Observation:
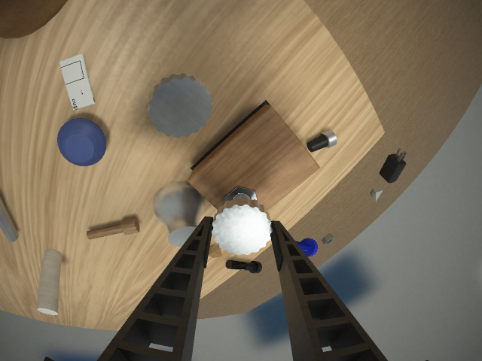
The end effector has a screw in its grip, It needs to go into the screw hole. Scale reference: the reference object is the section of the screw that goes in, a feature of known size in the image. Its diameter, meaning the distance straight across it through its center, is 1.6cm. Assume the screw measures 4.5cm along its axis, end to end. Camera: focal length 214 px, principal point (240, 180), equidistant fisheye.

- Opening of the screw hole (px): (241, 202)
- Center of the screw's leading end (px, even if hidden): (241, 201)
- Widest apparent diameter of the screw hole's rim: 21 px
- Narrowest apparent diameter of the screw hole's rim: 18 px
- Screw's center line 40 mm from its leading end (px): (241, 227)
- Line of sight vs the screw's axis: 25 deg
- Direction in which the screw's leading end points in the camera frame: [0.00, -0.33, 0.95]
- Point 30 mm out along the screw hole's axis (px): (242, 222)
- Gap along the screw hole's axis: 0.0020 m
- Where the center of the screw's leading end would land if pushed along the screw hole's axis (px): (241, 200)
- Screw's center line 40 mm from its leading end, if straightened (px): (242, 230)

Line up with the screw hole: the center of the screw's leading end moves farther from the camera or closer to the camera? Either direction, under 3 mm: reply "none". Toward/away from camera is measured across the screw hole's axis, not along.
none

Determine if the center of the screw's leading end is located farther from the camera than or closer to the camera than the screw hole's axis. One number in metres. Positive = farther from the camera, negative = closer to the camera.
-0.0018

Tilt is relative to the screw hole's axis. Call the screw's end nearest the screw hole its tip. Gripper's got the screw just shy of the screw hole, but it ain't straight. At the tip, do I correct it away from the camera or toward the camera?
Toward

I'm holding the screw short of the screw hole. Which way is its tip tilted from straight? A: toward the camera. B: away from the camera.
B
